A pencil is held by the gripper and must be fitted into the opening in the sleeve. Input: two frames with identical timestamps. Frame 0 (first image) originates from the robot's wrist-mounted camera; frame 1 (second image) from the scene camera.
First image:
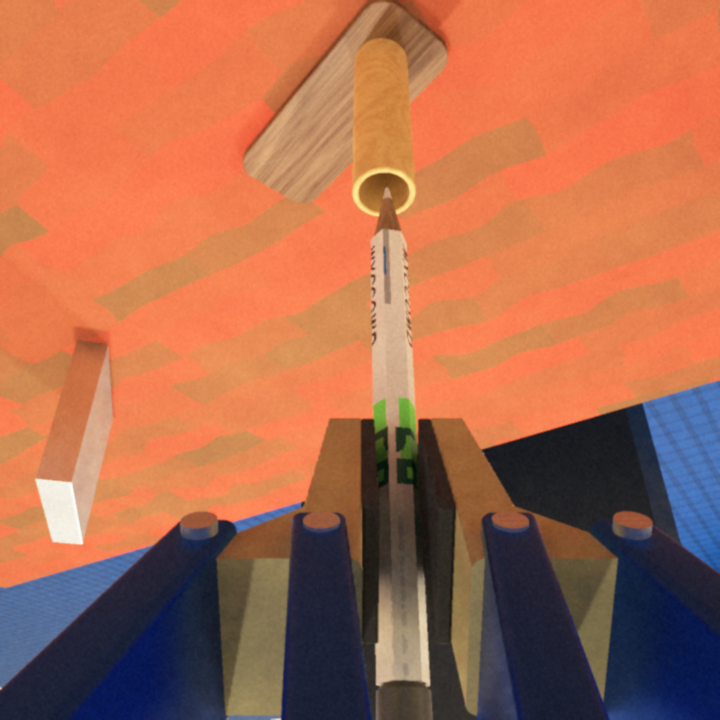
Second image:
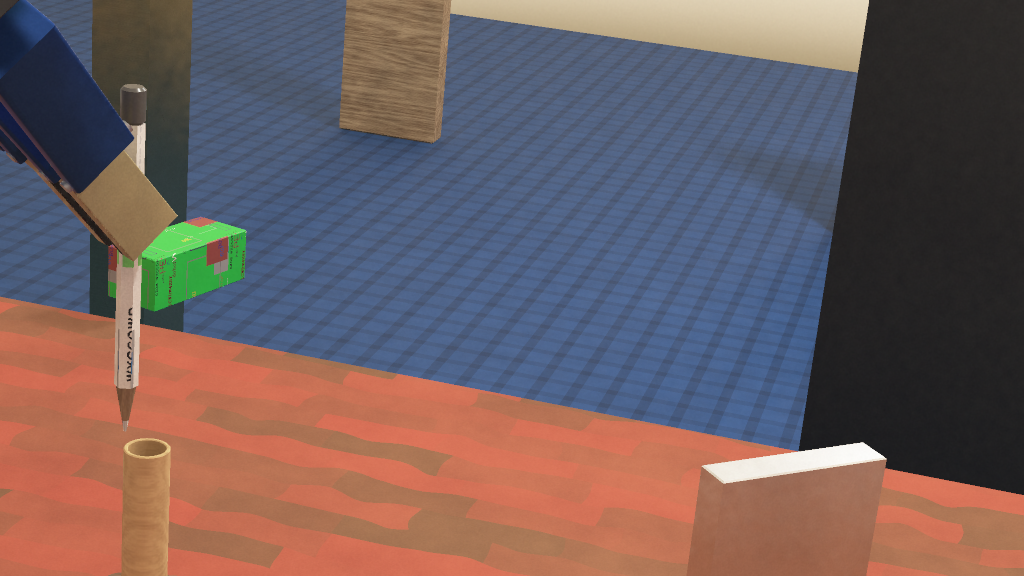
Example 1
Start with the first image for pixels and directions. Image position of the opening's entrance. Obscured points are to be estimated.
(384,193)
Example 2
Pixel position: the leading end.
(387,188)
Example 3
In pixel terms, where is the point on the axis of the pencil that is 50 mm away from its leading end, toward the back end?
(392,347)
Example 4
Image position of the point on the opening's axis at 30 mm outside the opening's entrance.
(386,275)
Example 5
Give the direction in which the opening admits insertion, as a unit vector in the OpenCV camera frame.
[0.00, -0.81, 0.58]
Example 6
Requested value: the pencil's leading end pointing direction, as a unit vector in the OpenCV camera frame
[0.00, -0.82, 0.58]
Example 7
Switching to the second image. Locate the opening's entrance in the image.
(147,447)
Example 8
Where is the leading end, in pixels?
(125,431)
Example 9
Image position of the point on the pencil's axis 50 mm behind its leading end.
(128,303)
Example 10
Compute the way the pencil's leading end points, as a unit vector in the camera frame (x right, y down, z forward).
[-0.09, 0.94, 0.33]
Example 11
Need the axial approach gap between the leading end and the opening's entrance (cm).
0.87 cm
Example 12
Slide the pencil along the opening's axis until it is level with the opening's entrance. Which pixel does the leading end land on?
(124,452)
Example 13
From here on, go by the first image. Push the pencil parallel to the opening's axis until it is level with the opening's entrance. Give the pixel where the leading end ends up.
(386,166)
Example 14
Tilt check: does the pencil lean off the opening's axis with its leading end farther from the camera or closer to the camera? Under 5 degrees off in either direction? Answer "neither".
neither
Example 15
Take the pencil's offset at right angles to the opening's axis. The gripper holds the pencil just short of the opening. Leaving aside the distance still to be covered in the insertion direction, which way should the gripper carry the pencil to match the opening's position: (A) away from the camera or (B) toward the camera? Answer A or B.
A
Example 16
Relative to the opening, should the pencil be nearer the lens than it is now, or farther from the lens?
Farther
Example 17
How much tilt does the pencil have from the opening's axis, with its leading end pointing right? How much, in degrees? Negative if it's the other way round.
0
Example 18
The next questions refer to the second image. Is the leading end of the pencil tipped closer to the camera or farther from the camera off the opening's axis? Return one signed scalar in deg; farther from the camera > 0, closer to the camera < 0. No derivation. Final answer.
0
